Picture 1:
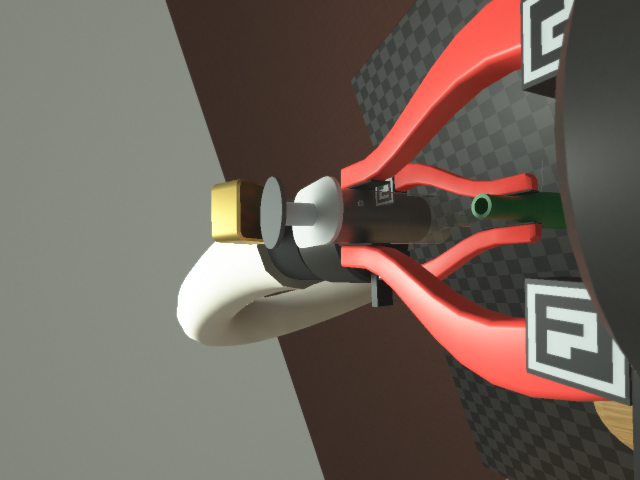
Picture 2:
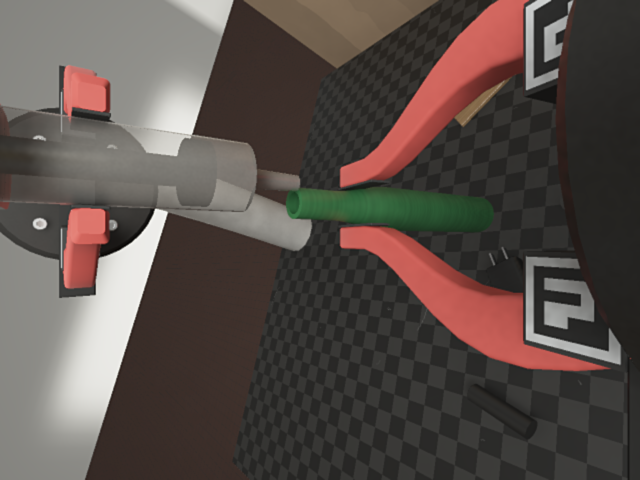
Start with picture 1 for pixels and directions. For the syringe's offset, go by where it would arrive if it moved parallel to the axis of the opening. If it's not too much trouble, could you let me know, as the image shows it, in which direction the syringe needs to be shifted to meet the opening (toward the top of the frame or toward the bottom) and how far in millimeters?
Toward the top of the frame, 6.6 mm
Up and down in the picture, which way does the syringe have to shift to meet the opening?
Up
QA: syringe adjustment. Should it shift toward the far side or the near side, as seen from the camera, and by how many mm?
Near side, 3.8 mm
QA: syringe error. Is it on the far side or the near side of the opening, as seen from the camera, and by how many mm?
Far side, 3.8 mm
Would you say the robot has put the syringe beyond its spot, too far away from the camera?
Yes
